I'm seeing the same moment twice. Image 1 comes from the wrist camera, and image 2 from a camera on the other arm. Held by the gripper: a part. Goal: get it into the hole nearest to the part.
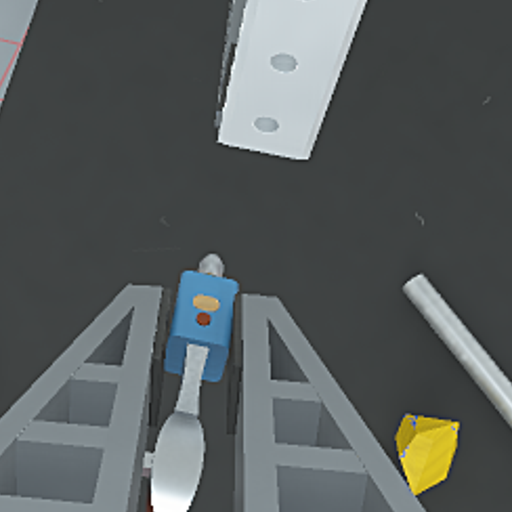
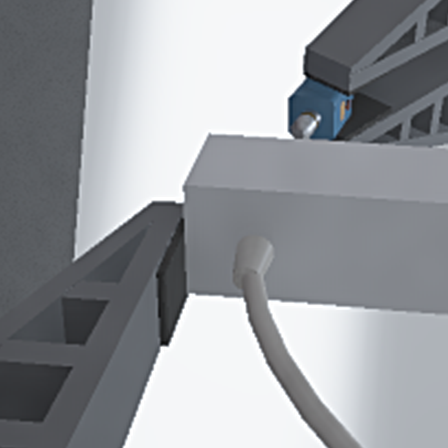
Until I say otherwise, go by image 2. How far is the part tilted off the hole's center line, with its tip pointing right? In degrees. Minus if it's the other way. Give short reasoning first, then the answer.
Tip at [297, 134]
10 mm back along its center line: [316, 111]
If it were straight, that would be at [305, 109]
The difference has a component of 10.8 px right
At about 5.53 px/mm, that's 10.8 / 5.53 = 2.0 mm
Its back end leans asin(2.0 / 10) = 12° that way, so its tip points left
Final answer: -12

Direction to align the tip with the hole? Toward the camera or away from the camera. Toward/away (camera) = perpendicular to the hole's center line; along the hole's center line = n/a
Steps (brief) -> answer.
Image 2: tip at [297, 134], hole at [274, 188]
Image 1: tip at [213, 258], hole at [266, 125]
Let g be the gap along the axis, d the offset away from image 2's camera, and s the offset to the right in image 2
s ≈ 1.0 mm
In image 2 it looks 9.8 mm out along the axis: 0.52 g - 0.86 d + 0.01 s = 9.8
In image 1 it looks 21.1 mm out along the axis: 0.79 g + 0.11 d - 0.61 s = 21.1
Solving: g = 26.8 mm, d = 4.8 mm
Final answer: Toward

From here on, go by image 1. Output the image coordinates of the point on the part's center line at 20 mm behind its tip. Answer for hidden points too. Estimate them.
[193, 370]

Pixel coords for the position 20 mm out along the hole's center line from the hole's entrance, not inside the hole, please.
[250, 225]

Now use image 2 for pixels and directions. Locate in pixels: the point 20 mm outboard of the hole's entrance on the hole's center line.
[294, 127]

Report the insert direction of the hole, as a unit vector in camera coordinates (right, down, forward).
[-0.09, 0.37, -0.93]

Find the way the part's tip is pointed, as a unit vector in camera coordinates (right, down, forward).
[-0.28, 0.34, -0.90]

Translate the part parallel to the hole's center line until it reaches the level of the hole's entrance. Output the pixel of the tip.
[272, 217]

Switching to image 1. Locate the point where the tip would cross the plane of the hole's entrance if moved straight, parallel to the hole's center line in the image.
[237, 120]
